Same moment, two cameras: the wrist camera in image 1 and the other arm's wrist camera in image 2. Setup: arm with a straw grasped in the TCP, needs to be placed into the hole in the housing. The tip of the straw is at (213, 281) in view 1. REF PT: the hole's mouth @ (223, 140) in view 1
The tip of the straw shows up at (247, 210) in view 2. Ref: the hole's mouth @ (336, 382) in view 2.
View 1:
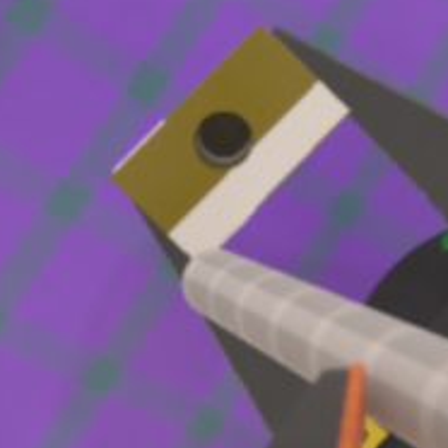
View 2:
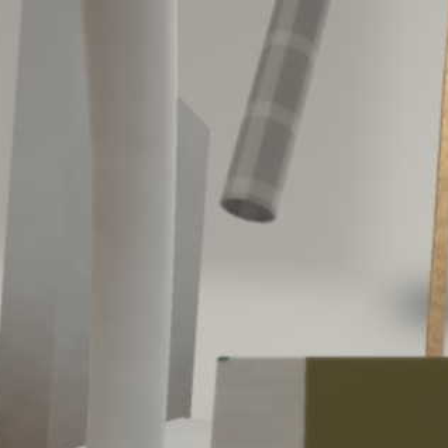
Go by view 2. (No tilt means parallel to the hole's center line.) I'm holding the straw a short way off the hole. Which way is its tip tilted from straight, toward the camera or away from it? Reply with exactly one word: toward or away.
away

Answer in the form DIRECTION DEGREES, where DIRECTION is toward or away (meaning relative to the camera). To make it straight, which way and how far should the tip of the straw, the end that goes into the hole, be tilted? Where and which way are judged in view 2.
toward 11

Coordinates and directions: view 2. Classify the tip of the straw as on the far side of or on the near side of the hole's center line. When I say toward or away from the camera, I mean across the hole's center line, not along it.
near side

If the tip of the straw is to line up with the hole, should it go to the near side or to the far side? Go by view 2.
far side
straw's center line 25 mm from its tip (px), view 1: (265, 307)
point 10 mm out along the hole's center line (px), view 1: (222, 144)
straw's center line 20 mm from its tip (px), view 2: (276, 101)
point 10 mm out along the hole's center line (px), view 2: (336, 326)
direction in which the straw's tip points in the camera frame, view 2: [-0.21, 0.95, -0.21]
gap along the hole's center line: 2.5 cm
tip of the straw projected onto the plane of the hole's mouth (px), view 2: (238, 353)
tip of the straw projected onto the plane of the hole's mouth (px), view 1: (216, 254)

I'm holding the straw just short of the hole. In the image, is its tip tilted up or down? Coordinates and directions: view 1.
Down

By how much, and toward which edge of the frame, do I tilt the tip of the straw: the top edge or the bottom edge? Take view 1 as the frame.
2° toward the top edge
